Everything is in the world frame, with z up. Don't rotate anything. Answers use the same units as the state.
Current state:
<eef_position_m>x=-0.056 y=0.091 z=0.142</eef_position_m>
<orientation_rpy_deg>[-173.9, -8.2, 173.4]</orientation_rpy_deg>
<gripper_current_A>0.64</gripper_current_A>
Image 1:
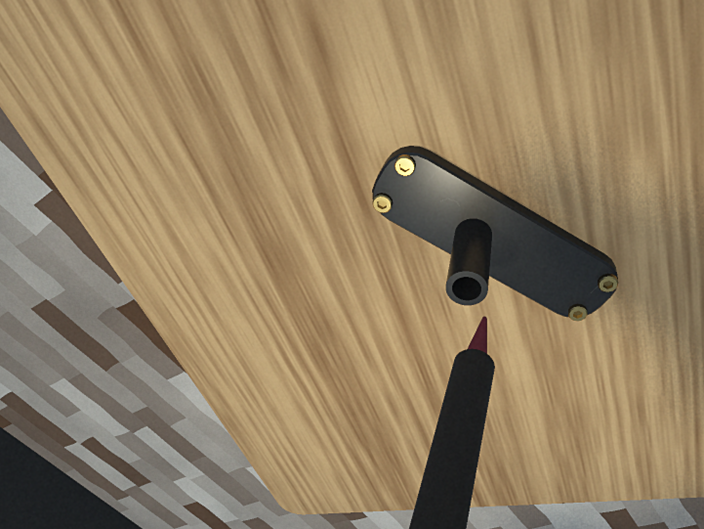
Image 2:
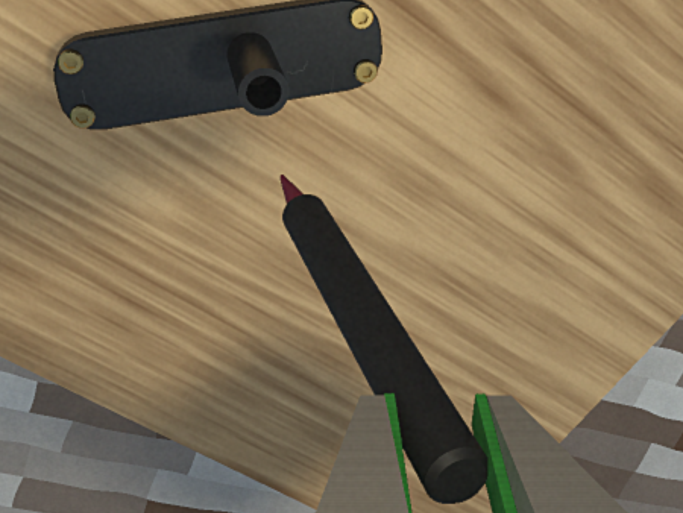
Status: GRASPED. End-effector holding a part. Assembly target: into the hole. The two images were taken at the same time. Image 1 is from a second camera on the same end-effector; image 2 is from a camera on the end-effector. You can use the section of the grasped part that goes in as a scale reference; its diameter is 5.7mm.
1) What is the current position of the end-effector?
x=-0.056 y=0.091 z=0.142
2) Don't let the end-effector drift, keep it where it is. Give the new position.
x=-0.056 y=0.091 z=0.142
